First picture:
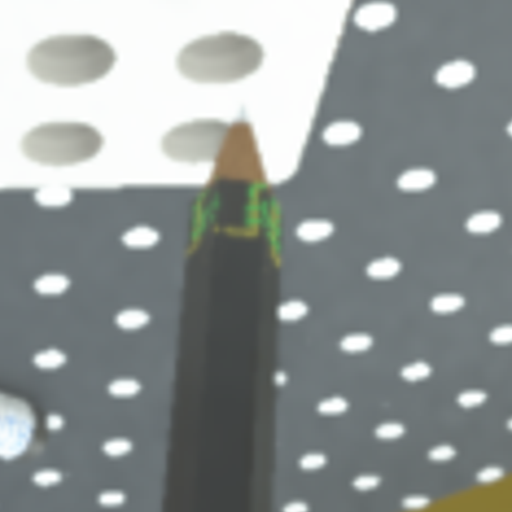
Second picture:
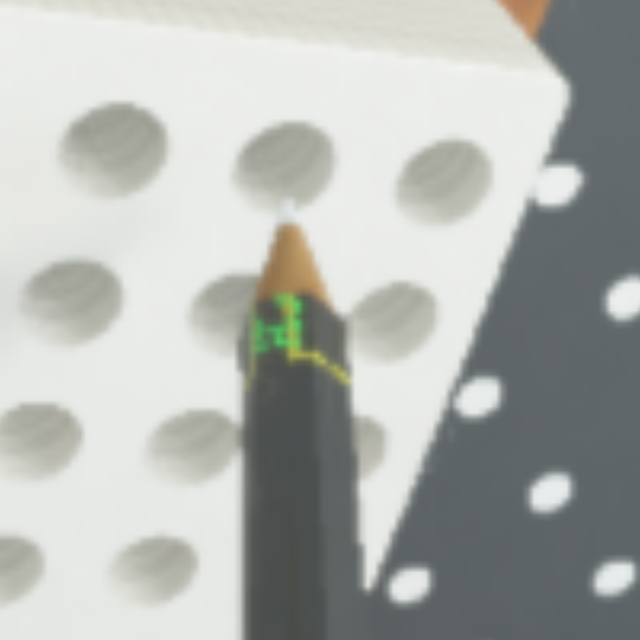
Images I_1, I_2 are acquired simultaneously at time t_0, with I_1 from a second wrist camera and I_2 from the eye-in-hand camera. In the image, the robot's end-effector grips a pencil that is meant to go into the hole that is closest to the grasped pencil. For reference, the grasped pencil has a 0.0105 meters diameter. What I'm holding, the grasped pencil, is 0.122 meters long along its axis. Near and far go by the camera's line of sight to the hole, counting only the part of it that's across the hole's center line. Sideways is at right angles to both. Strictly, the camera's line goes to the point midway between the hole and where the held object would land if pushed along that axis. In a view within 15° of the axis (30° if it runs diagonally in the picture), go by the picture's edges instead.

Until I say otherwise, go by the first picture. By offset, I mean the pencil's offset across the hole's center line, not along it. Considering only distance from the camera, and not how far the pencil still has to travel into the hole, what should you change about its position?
Move it farther from the camera
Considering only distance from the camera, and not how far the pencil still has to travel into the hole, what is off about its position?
It is too close to the camera
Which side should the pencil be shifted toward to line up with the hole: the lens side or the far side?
the far side
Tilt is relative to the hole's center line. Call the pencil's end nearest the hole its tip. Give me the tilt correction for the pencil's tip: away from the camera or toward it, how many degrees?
Toward the camera, 15°
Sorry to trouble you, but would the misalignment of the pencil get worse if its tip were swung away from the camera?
Yes
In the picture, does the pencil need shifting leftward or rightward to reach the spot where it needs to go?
It needs shifting leftward.
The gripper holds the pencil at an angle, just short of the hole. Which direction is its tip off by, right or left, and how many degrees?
Right, 8 degrees
